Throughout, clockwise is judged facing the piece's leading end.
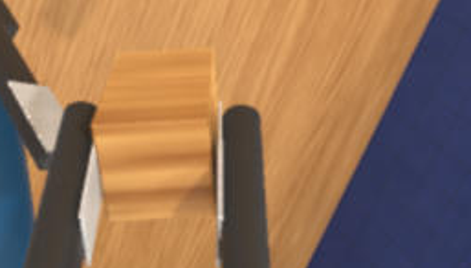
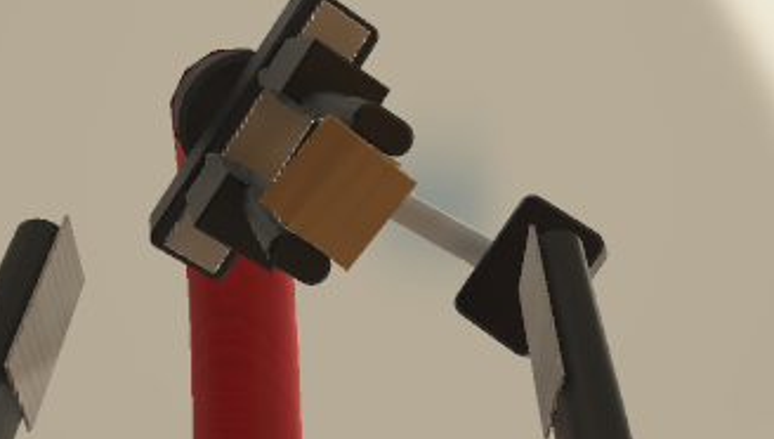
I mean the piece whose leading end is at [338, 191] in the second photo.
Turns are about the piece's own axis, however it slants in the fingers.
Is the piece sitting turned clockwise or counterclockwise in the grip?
Clockwise

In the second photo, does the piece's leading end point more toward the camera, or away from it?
Toward

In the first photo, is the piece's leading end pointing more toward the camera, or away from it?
Away
